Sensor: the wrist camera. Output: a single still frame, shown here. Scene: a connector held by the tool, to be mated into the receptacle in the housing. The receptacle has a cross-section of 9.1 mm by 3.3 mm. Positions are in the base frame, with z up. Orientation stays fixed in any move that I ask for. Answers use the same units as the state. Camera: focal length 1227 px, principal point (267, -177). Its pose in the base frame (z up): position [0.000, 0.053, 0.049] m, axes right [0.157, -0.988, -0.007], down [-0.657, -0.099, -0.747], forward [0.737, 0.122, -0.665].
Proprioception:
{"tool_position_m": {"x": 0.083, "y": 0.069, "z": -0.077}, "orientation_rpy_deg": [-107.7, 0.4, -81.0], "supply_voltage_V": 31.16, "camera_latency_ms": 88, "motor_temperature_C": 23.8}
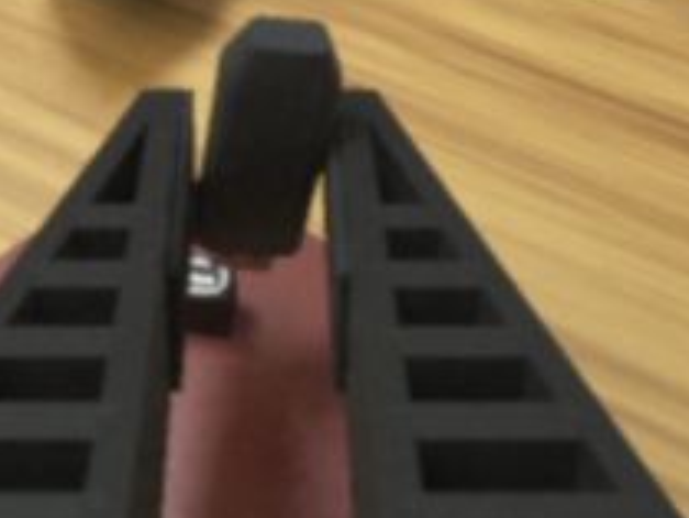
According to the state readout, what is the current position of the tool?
{"x": 0.083, "y": 0.069, "z": -0.077}

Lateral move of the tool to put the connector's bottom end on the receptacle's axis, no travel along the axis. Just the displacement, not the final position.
{"x": 0.002, "y": 0.007, "z": 0.000}

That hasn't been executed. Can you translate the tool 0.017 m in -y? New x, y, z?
{"x": 0.083, "y": 0.052, "z": -0.077}
